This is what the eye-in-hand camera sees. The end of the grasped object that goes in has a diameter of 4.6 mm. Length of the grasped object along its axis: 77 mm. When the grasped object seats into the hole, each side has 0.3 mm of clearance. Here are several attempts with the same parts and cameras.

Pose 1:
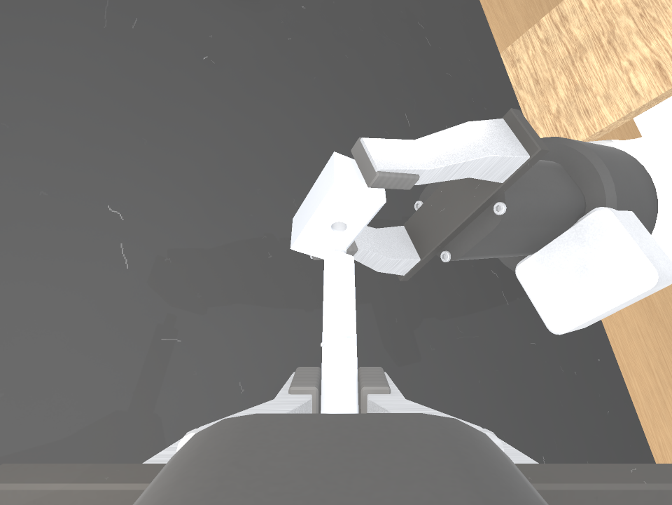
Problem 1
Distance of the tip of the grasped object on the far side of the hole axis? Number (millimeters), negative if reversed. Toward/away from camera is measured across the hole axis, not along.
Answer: 0.0
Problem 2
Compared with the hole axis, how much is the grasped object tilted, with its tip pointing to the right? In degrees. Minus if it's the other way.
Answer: 0.0
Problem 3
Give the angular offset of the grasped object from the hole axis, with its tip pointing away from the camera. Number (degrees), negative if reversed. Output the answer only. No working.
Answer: 0.0
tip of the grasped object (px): (339,244)
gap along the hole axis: 7.1 mm

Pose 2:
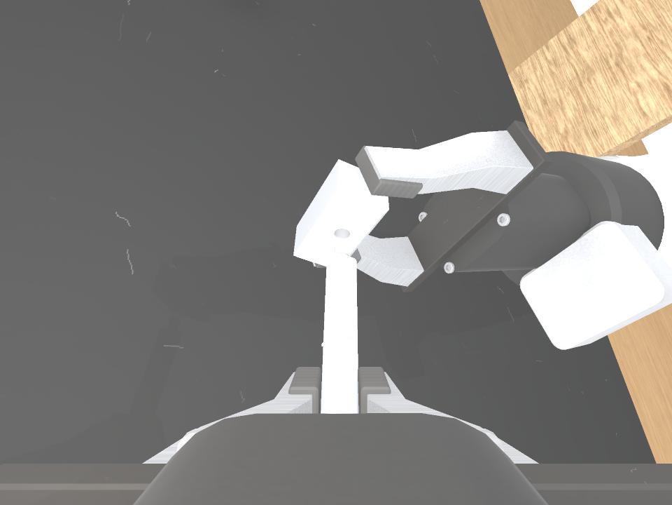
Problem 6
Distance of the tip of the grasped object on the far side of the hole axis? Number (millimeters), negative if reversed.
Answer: -0.2
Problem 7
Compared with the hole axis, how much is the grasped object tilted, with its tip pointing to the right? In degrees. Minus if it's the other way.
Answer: -0.4
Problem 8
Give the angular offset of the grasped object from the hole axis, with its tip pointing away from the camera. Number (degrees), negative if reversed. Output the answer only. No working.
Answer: -0.1
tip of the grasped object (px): (341,247)
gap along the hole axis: 5.8 mm

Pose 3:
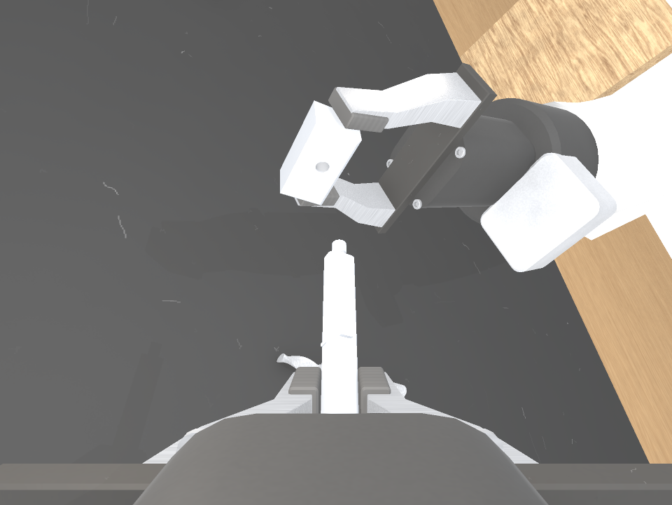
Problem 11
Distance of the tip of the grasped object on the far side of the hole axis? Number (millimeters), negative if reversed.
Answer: -0.9
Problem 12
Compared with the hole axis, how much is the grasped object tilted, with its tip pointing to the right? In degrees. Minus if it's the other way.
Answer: 5.0
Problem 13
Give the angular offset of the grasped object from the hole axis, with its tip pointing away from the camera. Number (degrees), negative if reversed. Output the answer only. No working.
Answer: -1.4
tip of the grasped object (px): (339,244)
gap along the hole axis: 39.9 mm

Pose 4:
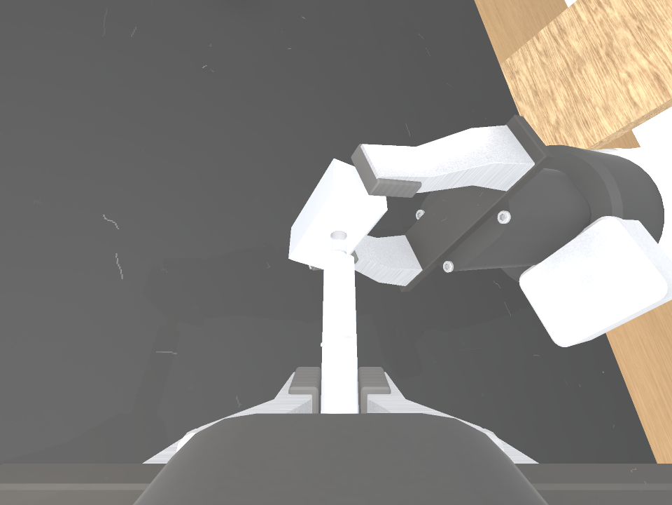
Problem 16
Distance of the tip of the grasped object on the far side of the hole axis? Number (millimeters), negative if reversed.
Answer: 1.8
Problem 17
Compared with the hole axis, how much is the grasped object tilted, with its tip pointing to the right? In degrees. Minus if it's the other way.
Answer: 0.0
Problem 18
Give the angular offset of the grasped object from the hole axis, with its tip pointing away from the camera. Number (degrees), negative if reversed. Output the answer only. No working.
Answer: -1.3
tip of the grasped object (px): (339,244)
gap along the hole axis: 1.7 mm

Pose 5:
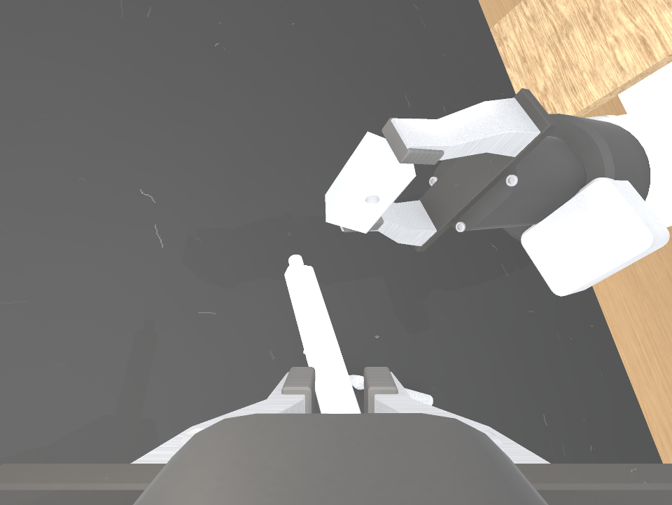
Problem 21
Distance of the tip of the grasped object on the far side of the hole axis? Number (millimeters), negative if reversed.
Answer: -2.1
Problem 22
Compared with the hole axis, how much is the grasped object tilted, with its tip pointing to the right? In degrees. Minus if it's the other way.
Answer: -13.8
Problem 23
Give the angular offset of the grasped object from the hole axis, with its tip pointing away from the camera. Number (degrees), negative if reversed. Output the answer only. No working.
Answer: 8.6
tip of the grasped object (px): (295,259)
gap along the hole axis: 26.5 mm

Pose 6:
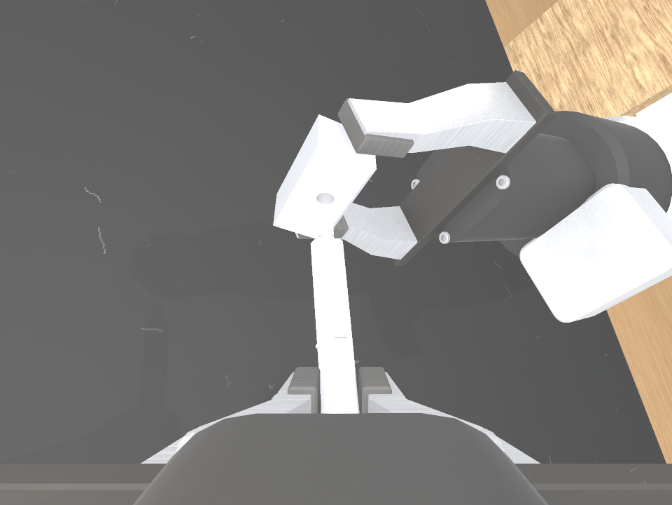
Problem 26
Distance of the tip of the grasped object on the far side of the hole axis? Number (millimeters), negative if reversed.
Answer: 3.3
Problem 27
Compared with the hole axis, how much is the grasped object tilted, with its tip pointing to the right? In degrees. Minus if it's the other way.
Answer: -5.3
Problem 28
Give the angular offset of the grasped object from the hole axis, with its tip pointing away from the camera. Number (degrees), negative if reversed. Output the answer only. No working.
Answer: -14.7
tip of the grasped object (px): (325,224)
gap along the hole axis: 7.1 mm

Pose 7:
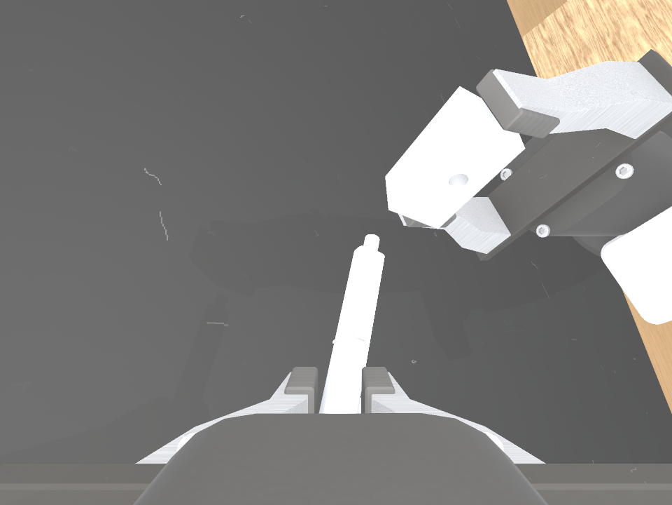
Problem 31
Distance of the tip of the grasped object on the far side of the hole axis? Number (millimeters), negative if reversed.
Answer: 17.6
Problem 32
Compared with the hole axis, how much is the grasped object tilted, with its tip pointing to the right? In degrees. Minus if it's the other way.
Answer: 12.5
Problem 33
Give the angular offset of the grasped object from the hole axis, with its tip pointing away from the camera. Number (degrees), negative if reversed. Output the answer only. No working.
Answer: -2.8
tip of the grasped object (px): (372,238)
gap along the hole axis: 0.6 mm

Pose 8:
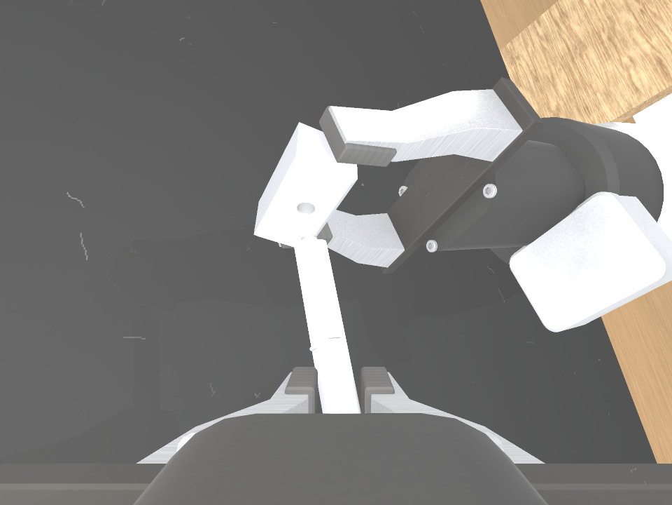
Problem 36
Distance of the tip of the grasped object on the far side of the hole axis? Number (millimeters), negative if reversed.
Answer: 3.4
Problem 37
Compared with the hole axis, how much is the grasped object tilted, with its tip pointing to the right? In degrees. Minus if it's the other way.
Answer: -12.5
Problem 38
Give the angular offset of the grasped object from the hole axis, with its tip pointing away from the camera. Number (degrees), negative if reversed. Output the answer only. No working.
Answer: -14.6
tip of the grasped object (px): (306,225)
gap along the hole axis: 3.5 mm
